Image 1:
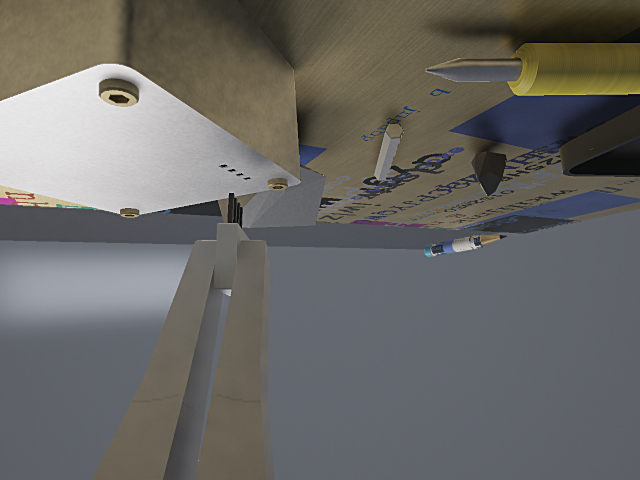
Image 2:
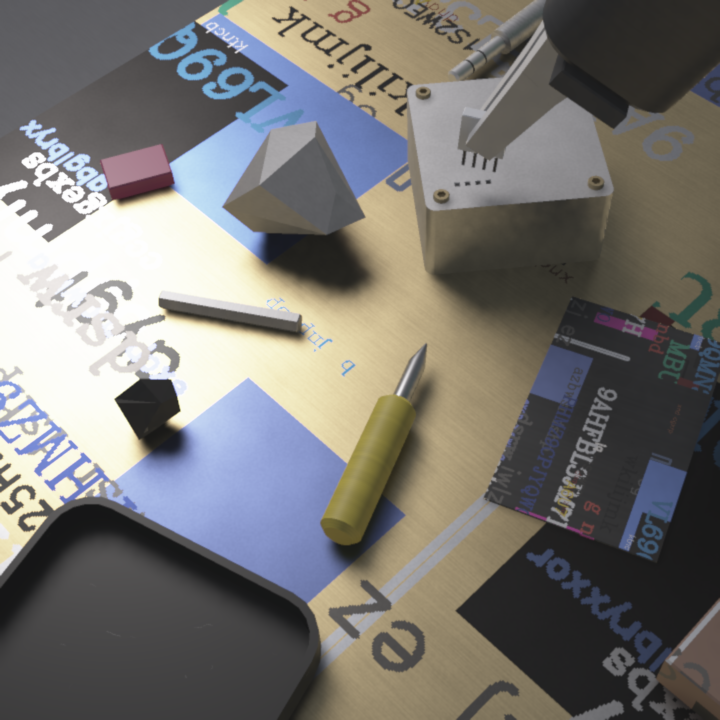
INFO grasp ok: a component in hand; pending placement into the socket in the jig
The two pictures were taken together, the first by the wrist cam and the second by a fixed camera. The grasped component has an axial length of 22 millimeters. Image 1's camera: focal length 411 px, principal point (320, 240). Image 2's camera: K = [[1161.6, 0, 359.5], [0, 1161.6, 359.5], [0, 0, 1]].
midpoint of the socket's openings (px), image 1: (236, 172)
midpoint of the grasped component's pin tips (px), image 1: (236, 201)
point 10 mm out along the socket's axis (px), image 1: (237, 212)
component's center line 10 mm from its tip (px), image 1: (234, 242)
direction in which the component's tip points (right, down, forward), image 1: [0.00, -0.97, 0.23]
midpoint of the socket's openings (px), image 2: (472, 183)
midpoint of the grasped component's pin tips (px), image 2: (478, 167)
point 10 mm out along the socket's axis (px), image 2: (474, 161)
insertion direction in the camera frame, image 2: [0.03, 0.59, 0.81]
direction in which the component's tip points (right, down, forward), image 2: [-0.04, 0.63, 0.78]
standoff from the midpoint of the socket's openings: 7.6 mm
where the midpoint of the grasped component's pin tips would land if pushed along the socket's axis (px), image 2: (477, 184)
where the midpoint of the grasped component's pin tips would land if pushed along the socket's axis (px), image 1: (235, 170)
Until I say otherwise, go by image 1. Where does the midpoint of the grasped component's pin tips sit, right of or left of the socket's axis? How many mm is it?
0.2 mm left
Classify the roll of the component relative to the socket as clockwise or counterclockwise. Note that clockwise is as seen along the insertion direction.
clockwise
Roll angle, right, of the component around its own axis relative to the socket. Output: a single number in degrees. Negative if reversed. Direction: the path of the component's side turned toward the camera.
21
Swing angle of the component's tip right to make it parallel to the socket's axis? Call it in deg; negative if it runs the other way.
-4
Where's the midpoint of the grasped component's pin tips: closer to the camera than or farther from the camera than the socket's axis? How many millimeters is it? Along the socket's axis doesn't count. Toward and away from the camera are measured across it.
1.6 mm closer
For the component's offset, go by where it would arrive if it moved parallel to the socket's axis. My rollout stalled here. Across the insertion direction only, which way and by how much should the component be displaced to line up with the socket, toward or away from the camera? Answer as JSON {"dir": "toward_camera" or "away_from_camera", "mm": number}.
{"dir": "away_from_camera", "mm": 1.6}
